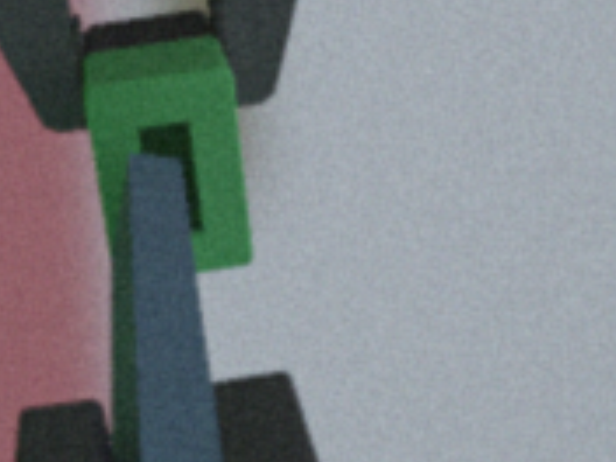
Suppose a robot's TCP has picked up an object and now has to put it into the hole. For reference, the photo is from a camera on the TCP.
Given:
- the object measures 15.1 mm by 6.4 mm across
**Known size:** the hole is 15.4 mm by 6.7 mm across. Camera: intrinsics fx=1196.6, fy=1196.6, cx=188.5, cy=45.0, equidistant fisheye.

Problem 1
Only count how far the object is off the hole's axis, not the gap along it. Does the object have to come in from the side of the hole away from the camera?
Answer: Yes

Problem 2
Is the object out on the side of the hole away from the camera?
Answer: Yes

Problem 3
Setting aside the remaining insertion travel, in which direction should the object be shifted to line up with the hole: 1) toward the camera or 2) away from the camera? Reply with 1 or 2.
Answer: 1

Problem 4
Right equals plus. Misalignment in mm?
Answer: -4 mm

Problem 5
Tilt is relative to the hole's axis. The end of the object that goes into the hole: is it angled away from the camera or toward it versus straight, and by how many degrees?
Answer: Toward the camera, 2°

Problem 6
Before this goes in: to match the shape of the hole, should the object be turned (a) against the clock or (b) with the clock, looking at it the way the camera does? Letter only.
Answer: a
